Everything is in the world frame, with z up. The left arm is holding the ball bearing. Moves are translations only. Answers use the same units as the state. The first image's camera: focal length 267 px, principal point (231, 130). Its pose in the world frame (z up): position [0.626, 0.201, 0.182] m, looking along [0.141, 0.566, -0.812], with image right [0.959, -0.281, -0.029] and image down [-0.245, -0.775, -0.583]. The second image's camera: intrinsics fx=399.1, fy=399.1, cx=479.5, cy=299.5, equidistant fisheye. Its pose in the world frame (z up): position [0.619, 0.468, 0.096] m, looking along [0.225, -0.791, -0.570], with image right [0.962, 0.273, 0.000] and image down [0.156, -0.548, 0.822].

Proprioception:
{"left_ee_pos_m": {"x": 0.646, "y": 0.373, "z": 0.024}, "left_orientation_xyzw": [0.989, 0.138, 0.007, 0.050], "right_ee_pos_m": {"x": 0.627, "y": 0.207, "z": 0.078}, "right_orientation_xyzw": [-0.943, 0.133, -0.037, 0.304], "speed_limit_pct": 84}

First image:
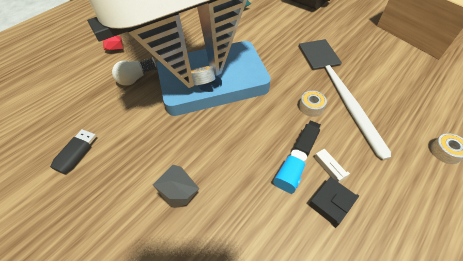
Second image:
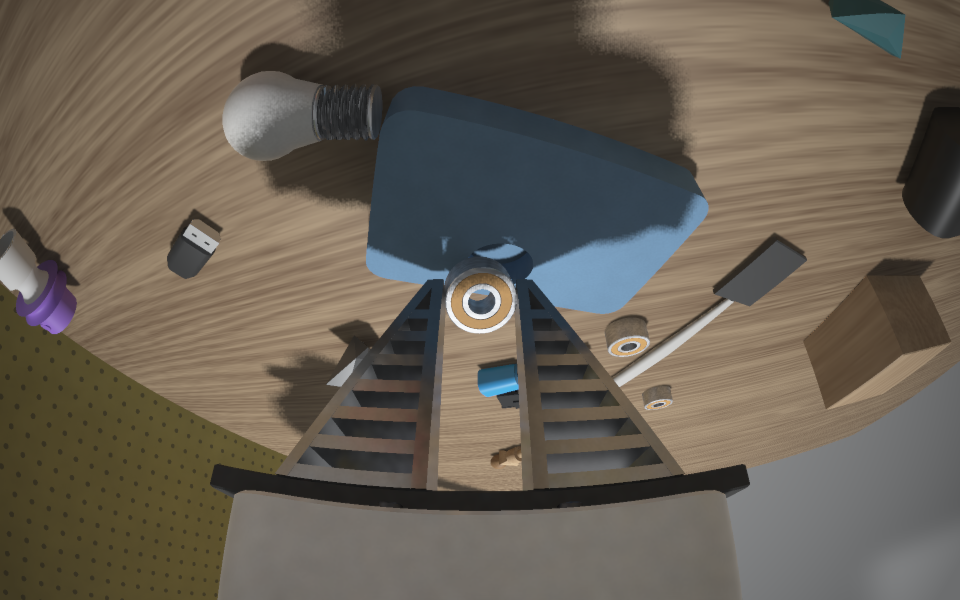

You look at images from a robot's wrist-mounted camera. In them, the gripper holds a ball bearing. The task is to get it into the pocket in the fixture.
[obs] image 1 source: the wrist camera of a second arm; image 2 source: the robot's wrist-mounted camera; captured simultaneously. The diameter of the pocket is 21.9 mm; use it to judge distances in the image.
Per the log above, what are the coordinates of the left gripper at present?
{"x": 0.646, "y": 0.373, "z": 0.024}

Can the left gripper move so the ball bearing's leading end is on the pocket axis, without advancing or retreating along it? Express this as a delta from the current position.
{"x": 0.006, "y": 0.004, "z": 0.000}

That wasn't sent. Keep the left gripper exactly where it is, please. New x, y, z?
{"x": 0.646, "y": 0.373, "z": 0.024}
